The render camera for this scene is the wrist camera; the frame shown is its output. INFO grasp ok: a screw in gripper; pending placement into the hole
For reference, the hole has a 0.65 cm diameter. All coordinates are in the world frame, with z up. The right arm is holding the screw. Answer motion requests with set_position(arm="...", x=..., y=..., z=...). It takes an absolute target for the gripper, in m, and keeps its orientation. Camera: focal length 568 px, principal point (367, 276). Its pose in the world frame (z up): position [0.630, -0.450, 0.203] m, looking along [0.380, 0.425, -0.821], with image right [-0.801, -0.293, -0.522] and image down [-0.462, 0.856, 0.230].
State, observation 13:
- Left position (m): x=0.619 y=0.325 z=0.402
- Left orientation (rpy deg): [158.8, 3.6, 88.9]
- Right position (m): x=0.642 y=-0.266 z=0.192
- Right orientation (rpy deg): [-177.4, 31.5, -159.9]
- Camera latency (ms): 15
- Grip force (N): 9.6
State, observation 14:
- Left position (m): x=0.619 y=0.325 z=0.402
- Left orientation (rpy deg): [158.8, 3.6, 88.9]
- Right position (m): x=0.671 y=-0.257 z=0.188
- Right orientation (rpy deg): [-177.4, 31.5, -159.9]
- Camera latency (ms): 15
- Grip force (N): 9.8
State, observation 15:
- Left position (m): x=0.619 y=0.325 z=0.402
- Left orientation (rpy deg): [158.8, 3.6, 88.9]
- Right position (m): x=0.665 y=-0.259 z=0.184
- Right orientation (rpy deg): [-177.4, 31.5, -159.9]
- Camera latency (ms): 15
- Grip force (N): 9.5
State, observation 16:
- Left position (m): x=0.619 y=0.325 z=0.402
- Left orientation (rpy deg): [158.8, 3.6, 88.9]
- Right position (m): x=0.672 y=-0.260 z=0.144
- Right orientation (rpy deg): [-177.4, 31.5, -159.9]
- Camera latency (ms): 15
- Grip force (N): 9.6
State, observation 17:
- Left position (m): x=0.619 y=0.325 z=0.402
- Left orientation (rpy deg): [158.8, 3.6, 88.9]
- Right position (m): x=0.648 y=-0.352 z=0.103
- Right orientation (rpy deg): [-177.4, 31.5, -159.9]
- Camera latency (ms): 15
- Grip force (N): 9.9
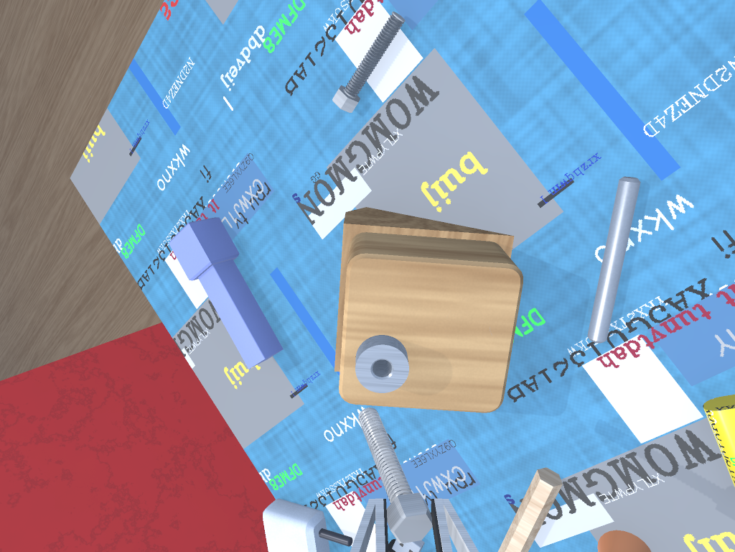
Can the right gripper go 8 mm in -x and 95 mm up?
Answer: set_position(arm="right", x=0.640, y=-0.352, z=0.198)

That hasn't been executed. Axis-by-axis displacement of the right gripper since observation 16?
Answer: x=-0.024 y=-0.092 z=-0.041
